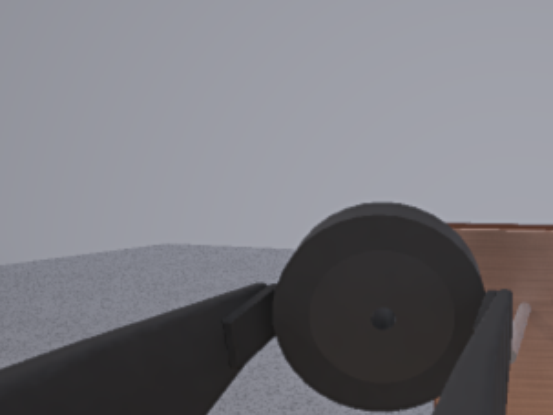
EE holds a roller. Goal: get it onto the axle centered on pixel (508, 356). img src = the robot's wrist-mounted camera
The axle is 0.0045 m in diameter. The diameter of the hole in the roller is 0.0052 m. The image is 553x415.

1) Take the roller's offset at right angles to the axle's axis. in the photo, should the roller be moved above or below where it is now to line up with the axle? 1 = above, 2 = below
2
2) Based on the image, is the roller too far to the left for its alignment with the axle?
Yes
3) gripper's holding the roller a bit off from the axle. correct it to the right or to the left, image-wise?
to the right
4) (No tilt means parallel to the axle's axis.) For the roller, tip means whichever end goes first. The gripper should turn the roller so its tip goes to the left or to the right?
So the tip goes to the right.
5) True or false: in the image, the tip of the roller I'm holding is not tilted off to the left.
False
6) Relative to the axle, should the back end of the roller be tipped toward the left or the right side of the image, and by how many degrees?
Toward the left side, 12.6 degrees
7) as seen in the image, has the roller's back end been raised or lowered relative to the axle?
it's been lowered.
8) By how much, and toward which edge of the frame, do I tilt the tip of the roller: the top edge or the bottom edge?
9.3° toward the bottom edge
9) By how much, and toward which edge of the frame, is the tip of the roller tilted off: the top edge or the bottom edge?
9.3° toward the top edge
